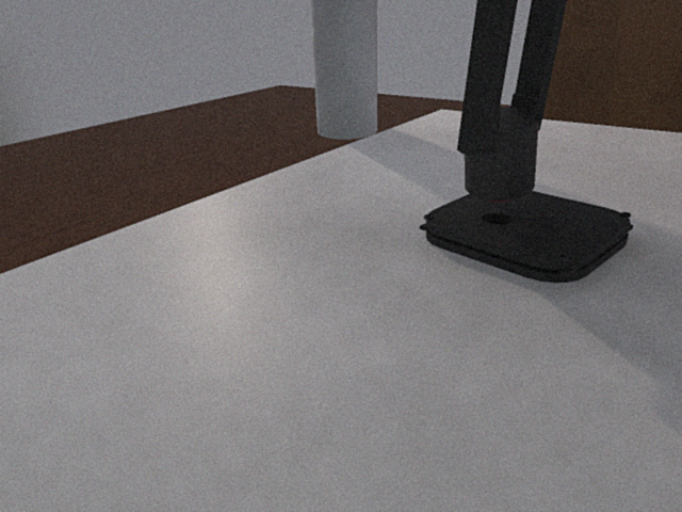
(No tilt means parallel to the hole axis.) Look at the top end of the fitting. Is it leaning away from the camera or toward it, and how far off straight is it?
Toward the camera, 8 degrees

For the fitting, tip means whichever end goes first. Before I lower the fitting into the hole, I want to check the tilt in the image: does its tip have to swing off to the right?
No

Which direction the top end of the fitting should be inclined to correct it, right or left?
It should be inclined to the right.

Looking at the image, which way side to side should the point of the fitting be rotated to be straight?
Left
